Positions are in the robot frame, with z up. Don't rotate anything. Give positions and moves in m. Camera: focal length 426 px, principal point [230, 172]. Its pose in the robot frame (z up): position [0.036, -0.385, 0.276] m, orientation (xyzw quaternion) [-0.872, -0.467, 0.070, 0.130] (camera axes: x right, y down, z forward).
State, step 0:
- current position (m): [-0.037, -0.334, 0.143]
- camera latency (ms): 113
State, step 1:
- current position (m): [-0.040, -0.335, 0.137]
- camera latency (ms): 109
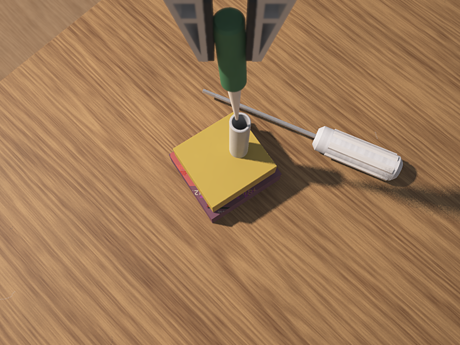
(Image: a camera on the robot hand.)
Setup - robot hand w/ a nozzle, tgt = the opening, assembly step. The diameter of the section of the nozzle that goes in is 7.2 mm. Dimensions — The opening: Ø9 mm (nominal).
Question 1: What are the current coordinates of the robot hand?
[-0.040, -0.335, 0.137]
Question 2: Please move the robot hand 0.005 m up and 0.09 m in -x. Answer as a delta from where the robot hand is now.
[-0.090, 0.000, 0.005]
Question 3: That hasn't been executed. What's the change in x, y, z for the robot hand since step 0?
[-0.003, -0.001, -0.006]
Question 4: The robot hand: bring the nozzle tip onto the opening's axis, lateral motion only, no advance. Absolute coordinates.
[-0.040, -0.333, 0.137]
